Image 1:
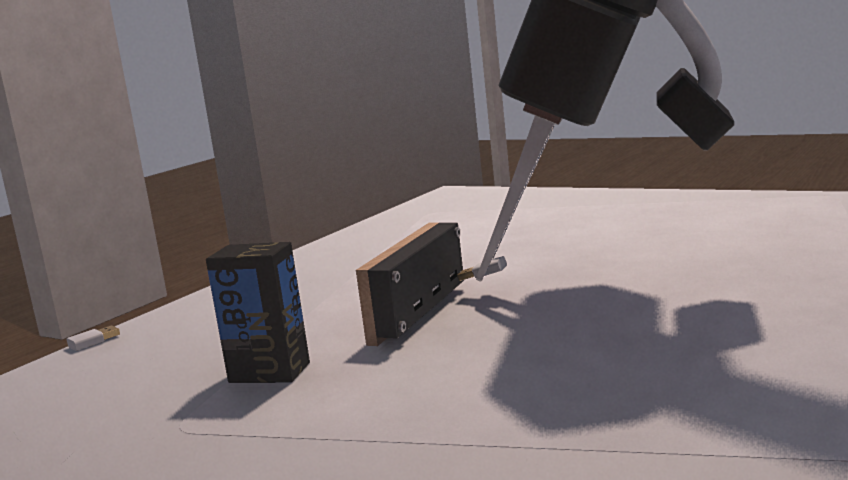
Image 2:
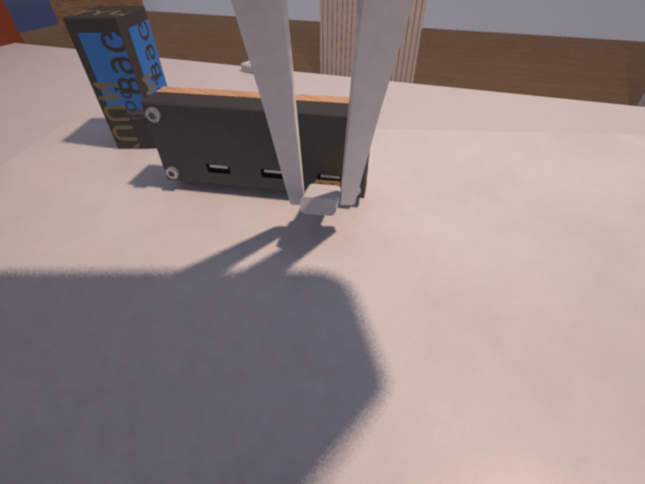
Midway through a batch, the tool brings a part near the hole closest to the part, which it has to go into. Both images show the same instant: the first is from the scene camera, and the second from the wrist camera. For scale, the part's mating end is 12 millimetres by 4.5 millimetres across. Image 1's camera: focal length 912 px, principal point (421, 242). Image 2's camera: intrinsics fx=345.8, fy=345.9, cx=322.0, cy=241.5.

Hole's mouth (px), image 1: (453, 275)
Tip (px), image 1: (461, 275)
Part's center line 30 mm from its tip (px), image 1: (500, 263)
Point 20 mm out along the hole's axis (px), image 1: (481, 275)
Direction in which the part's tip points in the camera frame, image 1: [-0.85, 0.27, 0.45]
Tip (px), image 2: (327, 184)
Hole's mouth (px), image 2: (330, 179)
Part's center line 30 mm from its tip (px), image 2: (318, 205)
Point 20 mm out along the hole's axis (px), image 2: (323, 202)
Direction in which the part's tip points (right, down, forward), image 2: [0.14, -0.42, 0.89]
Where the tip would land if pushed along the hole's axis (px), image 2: (329, 179)
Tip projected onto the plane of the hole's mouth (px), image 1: (453, 275)

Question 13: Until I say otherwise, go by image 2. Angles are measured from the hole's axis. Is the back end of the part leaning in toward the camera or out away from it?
toward

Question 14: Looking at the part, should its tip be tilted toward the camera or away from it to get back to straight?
toward

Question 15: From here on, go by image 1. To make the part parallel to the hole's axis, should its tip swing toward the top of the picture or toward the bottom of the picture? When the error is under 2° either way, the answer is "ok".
Up

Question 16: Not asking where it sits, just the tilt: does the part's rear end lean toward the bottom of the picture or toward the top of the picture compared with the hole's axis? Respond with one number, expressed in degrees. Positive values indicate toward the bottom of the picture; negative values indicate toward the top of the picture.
-16

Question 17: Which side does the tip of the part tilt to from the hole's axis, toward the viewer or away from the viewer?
Away

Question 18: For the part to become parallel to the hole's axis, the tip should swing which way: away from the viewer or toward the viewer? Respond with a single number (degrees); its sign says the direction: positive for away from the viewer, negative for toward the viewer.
-4
